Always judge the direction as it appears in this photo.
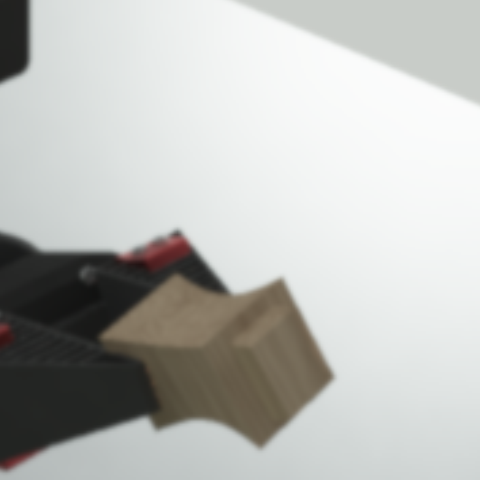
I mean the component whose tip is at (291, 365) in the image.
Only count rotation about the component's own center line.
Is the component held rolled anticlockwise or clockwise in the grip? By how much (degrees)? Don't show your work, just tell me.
11° anticlockwise
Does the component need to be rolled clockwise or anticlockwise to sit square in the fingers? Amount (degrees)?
11° clockwise
